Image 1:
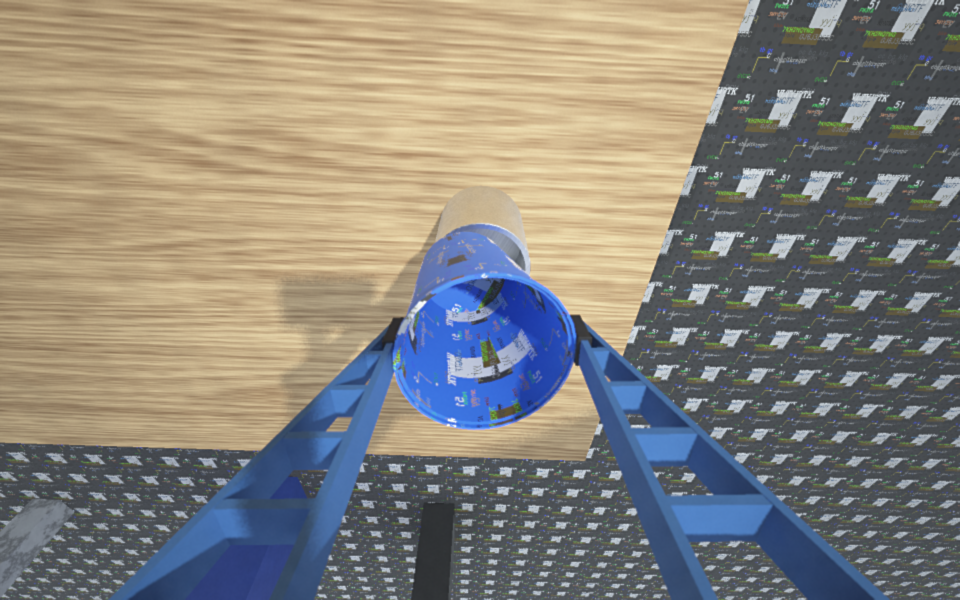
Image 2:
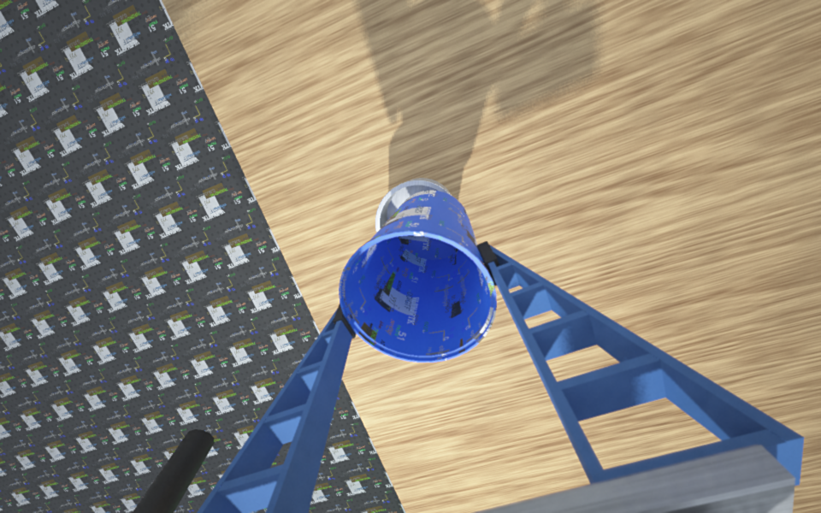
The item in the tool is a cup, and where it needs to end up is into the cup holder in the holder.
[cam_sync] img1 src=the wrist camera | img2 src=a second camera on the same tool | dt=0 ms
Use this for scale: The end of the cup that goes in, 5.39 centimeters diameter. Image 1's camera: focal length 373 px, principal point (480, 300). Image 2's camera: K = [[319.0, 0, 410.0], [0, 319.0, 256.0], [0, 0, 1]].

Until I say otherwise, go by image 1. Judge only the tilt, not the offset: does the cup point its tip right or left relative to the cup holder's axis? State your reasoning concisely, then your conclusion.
Tip at (464, 274)
50 mm back along its center line: (474, 310)
If it were straight, that would be at (460, 325)
The difference has a component of 13.4 px right
At about 1.99 px/mm, that's 13.4 / 1.99 = 6.7 mm
Its back end leans asin(6.7 / 50) = 8° that way, so its tip points left
Answer: Left
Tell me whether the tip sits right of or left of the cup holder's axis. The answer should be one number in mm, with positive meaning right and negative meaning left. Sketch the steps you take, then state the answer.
Tip at (464, 274), cup holder at (480, 270)
Gap along the axis ≈ 11.8 mm
Pushed straight in, it lands at (465, 264)
Its miss has a component of 15.4 px left
Scale that way ≈ 1.55 px/mm
Offset = 15.4 / 1.55 = 9.9 mm
Answer: -9.9
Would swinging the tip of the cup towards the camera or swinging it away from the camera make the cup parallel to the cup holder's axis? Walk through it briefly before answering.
Tip at (464, 274)
50 mm back along its center line: (474, 310)
If it were straight, that would be at (460, 325)
The difference has a component of 14.3 px towards the camera
At about 1.56 px/mm, that's 14.3 / 1.56 = 9.2 mm
Its back end leans asin(9.2 / 50) = 11° that way, so its tip points away from the camera
Answer: Towards
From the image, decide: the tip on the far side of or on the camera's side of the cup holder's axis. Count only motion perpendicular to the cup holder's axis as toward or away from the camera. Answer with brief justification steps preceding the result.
Tip at (464, 274), cup holder at (480, 270)
Gap along the axis ≈ 11.8 mm
Pushed straight in, it lands at (465, 264)
Its miss has a component of 4.4 px towards the camera
Scale that way ≈ 1.34 px/mm
Offset = 4.4 / 1.34 = 3.3 mm
Answer: Camera's side
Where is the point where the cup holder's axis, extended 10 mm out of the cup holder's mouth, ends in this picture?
(480, 278)
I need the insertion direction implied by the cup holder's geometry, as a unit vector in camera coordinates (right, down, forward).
[0.01, -0.58, 0.82]
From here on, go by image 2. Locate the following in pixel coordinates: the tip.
(431, 227)
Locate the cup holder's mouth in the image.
(417, 224)
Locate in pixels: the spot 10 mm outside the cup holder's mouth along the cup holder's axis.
(417, 226)
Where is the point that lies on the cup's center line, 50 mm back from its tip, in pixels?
(424, 260)
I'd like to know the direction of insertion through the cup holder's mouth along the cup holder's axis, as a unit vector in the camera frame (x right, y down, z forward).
[0.08, -0.26, 0.96]
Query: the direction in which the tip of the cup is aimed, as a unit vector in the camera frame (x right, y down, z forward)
[0.14, -0.46, 0.88]
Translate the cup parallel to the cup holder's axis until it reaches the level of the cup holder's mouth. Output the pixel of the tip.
(431, 224)
